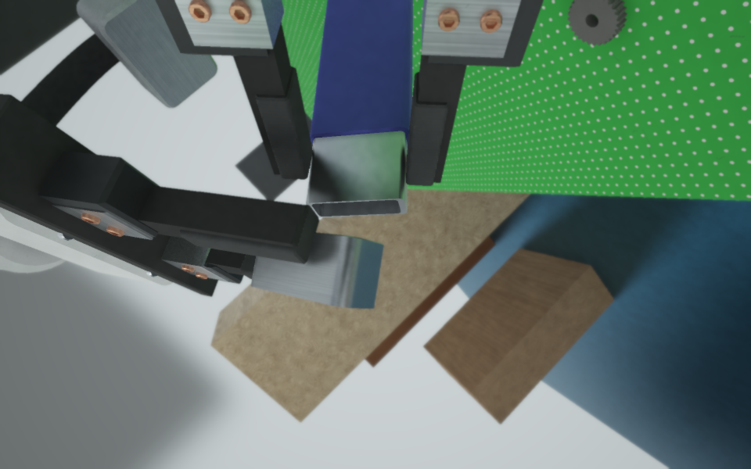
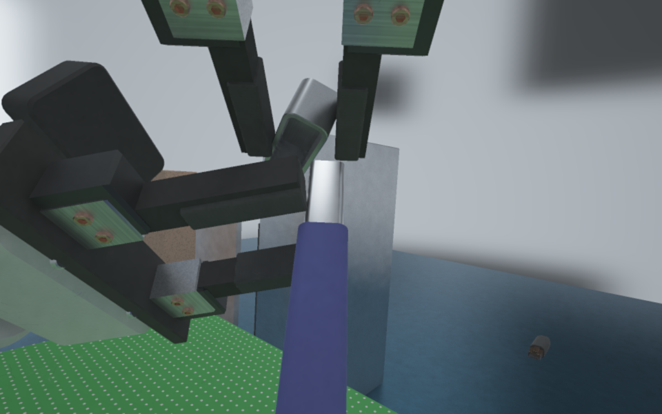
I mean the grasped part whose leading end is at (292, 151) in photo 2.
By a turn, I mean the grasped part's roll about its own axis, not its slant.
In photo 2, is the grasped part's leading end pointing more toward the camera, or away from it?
Toward

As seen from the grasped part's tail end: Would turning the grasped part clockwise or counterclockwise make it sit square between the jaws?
Clockwise

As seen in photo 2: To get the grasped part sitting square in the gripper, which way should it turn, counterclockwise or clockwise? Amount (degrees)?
Counterclockwise, 21°
